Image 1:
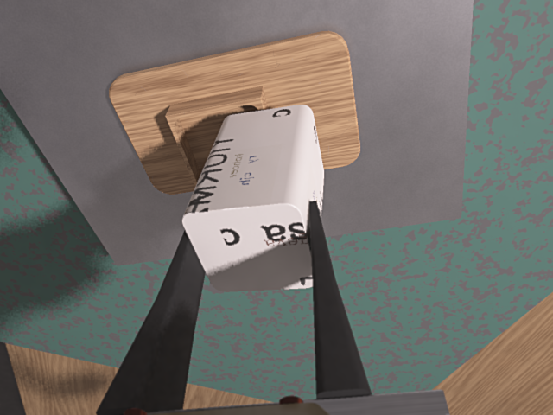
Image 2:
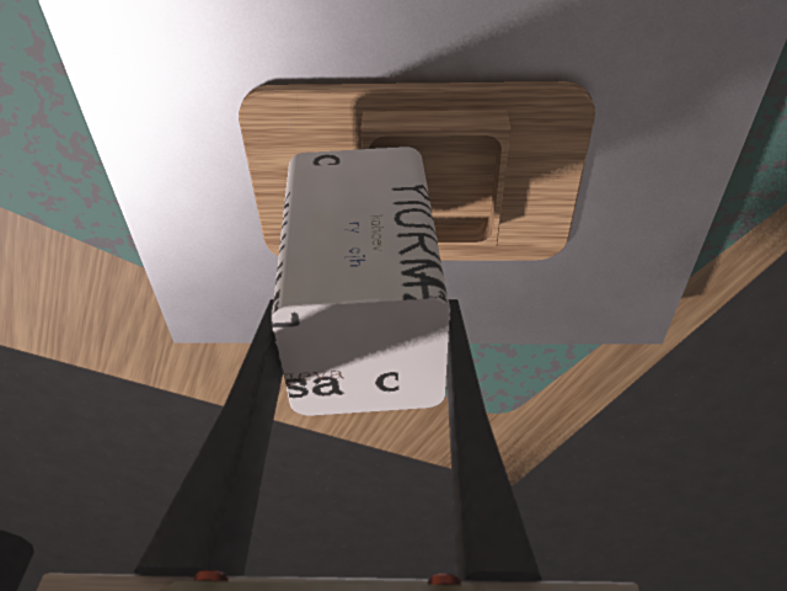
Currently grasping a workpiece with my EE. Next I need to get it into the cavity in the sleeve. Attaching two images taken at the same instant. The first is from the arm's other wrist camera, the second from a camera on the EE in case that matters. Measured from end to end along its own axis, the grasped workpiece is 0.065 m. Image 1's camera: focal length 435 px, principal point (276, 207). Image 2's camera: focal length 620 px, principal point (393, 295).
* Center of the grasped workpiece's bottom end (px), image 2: (358, 205)

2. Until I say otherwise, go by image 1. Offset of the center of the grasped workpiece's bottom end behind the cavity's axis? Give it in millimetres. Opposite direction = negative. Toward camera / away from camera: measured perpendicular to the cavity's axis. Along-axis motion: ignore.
-9
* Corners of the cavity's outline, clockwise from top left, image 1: (170, 119), (257, 102), (277, 177), (200, 190)
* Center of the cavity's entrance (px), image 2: (433, 192)
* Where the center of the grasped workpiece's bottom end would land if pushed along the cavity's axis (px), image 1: (275, 141)

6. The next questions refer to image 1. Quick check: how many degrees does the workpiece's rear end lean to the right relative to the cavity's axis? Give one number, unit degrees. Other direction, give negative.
-5

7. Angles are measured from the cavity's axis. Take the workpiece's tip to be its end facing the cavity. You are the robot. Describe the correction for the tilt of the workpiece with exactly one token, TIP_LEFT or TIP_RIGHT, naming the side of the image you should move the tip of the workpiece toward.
TIP_LEFT

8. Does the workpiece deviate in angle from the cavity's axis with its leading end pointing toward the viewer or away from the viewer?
Toward

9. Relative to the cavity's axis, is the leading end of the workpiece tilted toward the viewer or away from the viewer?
Toward
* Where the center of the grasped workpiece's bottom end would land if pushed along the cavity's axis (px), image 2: (360, 193)
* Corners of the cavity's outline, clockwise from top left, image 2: (367, 136), (503, 135), (491, 242), (373, 242)
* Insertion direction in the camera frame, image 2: [0.02, -0.69, 0.73]
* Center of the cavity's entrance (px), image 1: (226, 149)
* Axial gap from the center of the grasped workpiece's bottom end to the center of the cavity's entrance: 7 mm
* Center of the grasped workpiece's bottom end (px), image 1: (275, 149)

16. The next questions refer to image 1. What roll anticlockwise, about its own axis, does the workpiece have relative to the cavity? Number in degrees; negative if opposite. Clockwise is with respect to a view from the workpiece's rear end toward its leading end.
0
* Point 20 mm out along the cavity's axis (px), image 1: (221, 173)
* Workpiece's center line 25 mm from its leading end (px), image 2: (360, 255)

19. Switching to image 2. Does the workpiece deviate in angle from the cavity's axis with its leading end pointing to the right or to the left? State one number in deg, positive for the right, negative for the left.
-5
